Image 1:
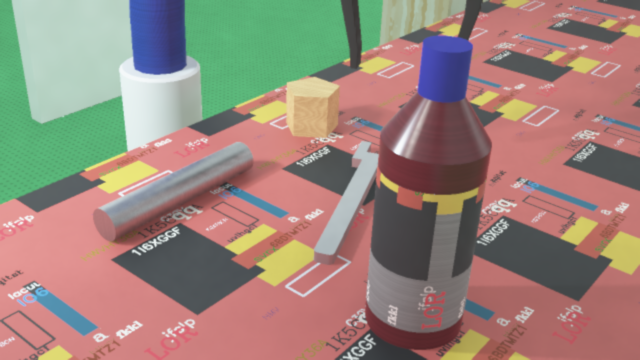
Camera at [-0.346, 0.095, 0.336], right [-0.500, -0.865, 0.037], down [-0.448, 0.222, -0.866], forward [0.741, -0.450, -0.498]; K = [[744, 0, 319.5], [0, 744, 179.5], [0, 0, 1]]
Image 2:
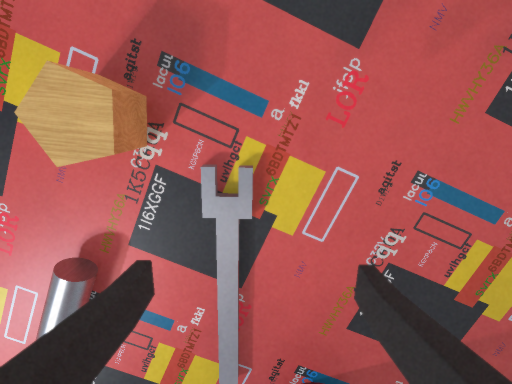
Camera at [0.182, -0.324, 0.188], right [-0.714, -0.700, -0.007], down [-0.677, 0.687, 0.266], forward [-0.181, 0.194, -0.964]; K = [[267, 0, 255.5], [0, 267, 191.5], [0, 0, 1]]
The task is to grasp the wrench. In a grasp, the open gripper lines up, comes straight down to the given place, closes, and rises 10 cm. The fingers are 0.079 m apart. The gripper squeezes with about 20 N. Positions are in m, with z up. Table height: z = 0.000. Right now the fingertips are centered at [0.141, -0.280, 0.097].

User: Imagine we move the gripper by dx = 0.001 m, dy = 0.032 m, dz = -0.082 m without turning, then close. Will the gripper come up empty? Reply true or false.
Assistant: true

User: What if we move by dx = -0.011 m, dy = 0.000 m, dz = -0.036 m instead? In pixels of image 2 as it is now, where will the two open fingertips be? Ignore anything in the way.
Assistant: [195, 251] and [345, 254]

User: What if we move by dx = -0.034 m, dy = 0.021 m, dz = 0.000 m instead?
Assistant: [183, 358] and [368, 361]
